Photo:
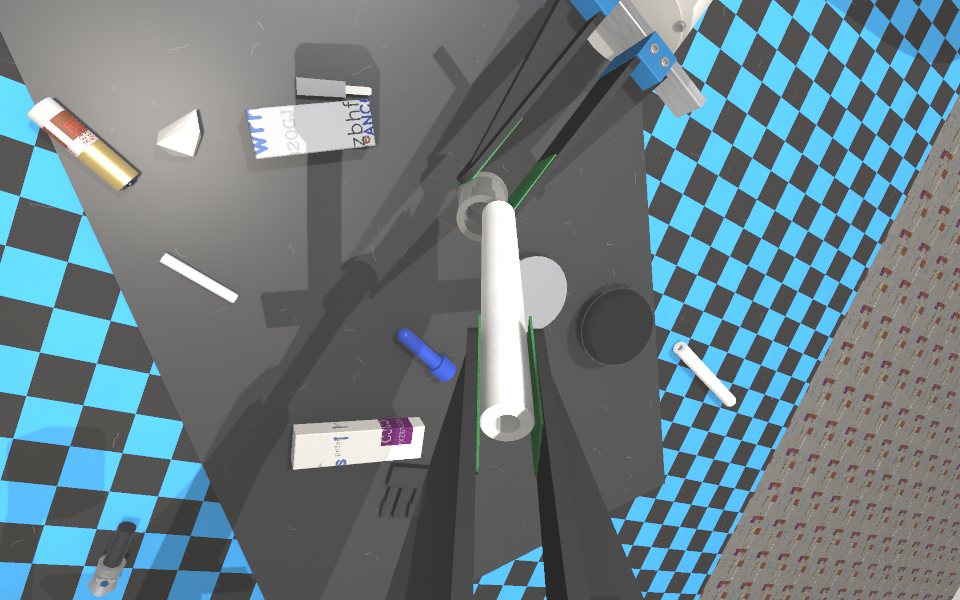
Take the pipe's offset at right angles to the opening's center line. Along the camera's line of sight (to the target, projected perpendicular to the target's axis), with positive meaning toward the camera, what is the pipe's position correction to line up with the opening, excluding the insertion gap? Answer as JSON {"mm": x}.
{"mm": -3.4}
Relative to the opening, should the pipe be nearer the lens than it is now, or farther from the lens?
Farther
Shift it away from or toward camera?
Away
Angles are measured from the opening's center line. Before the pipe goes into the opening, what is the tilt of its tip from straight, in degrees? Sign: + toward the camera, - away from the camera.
+7.3°
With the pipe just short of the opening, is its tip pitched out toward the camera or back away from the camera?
Out toward the camera
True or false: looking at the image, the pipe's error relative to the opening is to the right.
True
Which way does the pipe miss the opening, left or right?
right
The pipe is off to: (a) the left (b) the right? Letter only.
b
